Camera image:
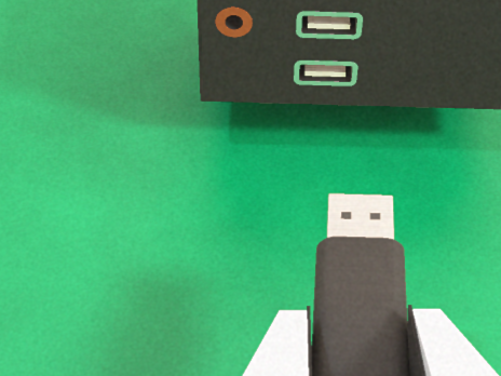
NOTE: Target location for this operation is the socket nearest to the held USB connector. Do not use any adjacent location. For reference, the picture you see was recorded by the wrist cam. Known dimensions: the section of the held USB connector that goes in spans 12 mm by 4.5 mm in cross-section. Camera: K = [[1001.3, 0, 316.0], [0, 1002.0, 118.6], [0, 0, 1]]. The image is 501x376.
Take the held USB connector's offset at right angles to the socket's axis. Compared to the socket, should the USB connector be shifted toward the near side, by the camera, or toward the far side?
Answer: Toward the near side, 2.1 mm.
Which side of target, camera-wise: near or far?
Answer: Far.
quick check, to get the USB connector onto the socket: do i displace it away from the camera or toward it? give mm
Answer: toward the camera, 2.1 mm
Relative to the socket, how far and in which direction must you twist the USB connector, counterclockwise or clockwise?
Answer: Twist it 2.7° clockwise.
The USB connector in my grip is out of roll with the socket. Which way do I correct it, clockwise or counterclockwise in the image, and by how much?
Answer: Clockwise, by 2.7°.
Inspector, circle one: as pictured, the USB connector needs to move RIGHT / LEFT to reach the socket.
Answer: Left
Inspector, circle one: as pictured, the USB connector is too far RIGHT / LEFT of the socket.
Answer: Right
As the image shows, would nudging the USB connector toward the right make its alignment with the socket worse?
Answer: Yes
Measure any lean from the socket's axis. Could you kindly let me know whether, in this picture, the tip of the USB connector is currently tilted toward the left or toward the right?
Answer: The tip is tilted toward the right.
